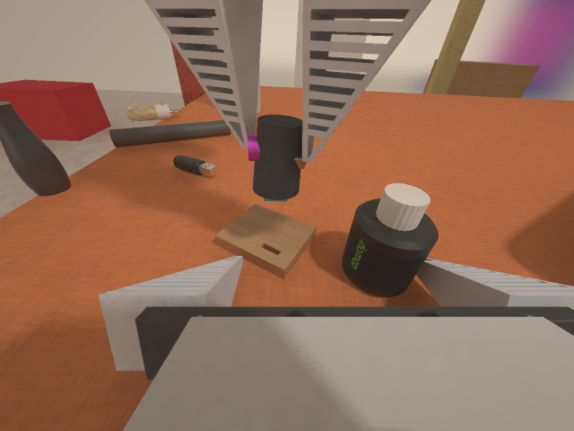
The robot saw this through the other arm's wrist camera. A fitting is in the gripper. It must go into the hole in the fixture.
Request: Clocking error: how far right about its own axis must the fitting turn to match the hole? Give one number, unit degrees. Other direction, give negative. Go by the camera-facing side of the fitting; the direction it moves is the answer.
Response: -34
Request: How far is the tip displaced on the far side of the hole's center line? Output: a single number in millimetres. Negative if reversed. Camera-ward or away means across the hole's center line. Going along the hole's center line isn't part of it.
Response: 3
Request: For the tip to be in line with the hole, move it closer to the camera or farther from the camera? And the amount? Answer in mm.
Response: 3 mm closer
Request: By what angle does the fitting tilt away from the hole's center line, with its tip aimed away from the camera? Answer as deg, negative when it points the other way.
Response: 2
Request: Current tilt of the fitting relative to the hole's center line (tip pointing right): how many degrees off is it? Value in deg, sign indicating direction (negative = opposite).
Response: -3
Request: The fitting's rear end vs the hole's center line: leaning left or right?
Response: right
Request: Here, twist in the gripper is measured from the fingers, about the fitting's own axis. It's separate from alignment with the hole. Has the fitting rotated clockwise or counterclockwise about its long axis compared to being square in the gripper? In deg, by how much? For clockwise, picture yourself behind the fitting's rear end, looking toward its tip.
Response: 27° counterclockwise
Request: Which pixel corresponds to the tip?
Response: (275, 199)
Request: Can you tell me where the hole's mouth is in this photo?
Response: (270, 248)
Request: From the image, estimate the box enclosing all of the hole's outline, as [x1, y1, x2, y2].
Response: [260, 242, 281, 254]
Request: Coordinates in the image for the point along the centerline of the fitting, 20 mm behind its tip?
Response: (278, 158)
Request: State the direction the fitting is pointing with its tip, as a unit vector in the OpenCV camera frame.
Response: [-0.09, 0.77, 0.63]
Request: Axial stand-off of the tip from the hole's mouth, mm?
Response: 29 mm
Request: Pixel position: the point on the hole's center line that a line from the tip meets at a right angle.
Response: (270, 203)
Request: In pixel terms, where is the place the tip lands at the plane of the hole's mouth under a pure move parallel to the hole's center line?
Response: (274, 244)
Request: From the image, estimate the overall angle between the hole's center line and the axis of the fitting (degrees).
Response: 3
